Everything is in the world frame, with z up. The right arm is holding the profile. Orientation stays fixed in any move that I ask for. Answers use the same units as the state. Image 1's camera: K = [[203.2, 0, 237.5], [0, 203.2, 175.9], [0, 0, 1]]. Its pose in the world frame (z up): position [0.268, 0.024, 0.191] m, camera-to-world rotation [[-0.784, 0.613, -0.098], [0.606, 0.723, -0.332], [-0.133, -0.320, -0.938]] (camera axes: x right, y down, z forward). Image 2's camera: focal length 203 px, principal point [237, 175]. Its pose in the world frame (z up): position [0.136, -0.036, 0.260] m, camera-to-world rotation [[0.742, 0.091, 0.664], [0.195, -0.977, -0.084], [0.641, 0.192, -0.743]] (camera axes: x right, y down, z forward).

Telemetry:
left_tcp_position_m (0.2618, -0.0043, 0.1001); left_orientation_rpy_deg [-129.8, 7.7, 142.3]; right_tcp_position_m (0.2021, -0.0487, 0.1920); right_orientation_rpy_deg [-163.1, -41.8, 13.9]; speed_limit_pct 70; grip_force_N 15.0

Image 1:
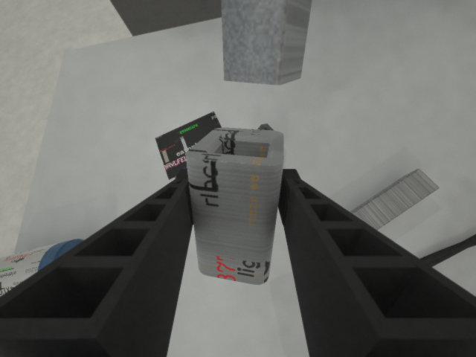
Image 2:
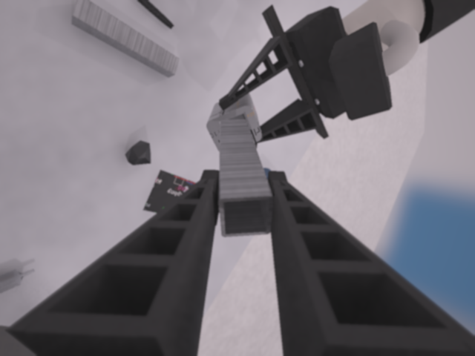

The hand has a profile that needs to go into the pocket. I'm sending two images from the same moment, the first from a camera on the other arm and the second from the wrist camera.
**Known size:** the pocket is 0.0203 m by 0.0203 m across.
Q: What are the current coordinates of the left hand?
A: (0.2618, -0.0043, 0.1001)
